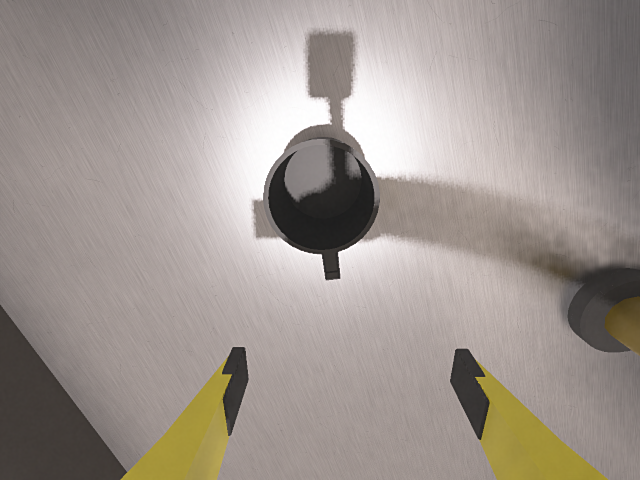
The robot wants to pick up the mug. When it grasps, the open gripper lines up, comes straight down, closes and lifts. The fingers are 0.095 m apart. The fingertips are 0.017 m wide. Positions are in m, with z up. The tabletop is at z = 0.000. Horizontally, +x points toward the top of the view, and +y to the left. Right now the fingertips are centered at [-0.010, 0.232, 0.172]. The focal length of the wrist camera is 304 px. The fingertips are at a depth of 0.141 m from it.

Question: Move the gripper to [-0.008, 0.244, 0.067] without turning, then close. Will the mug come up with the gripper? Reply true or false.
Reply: true

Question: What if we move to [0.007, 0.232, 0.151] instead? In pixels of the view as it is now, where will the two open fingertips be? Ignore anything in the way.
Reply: [254, 308] and [441, 309]

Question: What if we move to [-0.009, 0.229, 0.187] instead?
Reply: [245, 388] and [474, 391]

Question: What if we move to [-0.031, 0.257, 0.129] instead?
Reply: [227, 341] and [379, 342]

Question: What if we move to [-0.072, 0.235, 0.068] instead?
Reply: [279, 334] and [391, 335]

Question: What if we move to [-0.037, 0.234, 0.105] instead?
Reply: [271, 326] and [407, 327]

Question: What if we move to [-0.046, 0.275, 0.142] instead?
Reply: [193, 374] and [352, 376]

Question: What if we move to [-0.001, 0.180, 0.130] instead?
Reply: [352, 301] and [517, 302]

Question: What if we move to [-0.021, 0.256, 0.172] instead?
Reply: [199, 381] and [397, 383]
